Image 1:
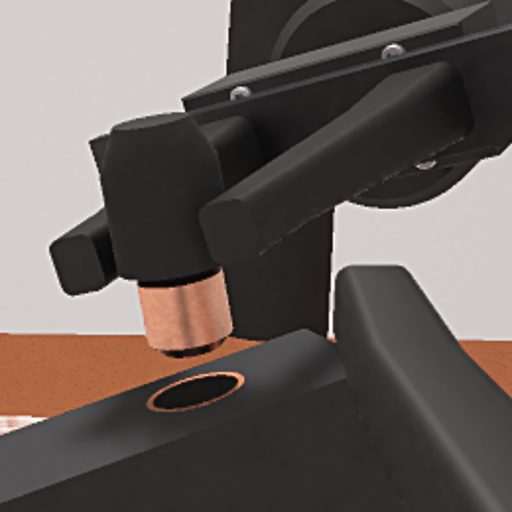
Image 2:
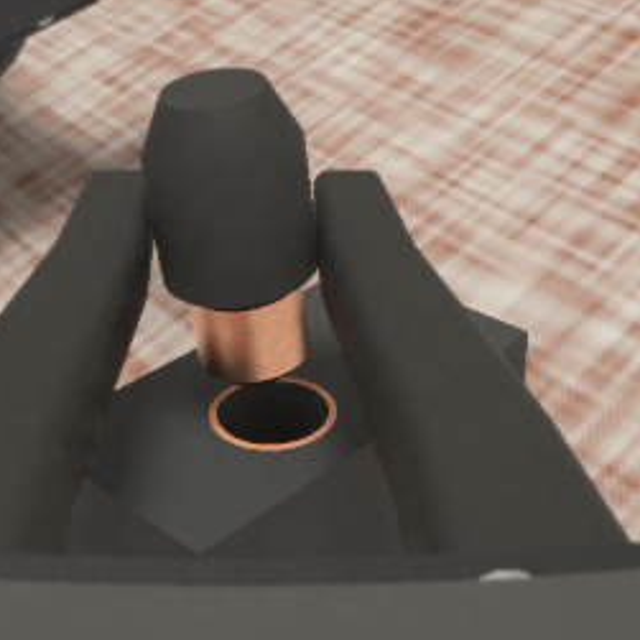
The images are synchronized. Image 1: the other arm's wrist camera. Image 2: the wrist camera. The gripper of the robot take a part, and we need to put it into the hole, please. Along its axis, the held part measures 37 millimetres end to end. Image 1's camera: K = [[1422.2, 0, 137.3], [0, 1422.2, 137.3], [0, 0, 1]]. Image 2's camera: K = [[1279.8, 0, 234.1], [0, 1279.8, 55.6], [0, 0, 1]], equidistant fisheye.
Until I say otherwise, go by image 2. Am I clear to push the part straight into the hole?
No. Tilt the part's rear end 5° right, pivoting on its leading end. Shift the part 1.8 mm right. Then guide it straight in.
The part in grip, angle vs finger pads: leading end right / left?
Right
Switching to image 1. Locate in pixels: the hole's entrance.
(195, 391)
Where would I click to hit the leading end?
(192, 347)
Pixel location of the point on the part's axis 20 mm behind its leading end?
(169, 226)
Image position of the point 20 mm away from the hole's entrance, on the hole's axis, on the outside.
(162, 273)
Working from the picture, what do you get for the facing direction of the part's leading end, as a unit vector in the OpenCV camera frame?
[0.18, 0.97, 0.14]
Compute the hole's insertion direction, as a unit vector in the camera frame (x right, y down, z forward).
[0.27, 0.96, 0.11]
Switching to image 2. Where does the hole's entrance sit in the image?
(272, 412)
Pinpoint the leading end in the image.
(256, 363)
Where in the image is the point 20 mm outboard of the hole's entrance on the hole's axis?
(266, 274)
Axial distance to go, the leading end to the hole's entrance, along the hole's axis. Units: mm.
7.4 mm
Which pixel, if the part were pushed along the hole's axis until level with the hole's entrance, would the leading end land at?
(258, 412)
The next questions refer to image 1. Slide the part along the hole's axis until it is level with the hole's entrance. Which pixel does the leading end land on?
(204, 391)
